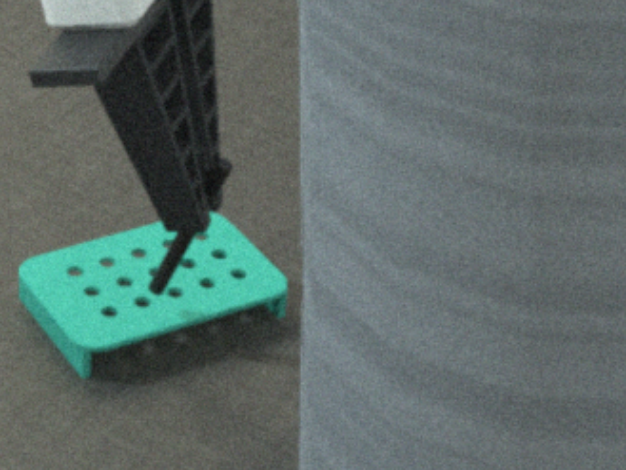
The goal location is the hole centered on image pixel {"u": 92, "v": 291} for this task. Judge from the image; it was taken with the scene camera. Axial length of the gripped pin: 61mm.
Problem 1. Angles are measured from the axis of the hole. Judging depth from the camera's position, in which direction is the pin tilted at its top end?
Toward the camera's position
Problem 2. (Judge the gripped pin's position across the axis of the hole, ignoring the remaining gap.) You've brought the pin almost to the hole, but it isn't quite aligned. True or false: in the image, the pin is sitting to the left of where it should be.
False
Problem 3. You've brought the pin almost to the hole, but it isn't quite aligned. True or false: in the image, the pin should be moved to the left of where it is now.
True
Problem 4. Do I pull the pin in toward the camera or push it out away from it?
Push it out away from the camera, 10.1 mm.
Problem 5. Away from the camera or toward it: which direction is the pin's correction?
Away from the camera.
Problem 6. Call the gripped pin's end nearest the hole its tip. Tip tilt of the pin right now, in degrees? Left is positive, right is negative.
+20°
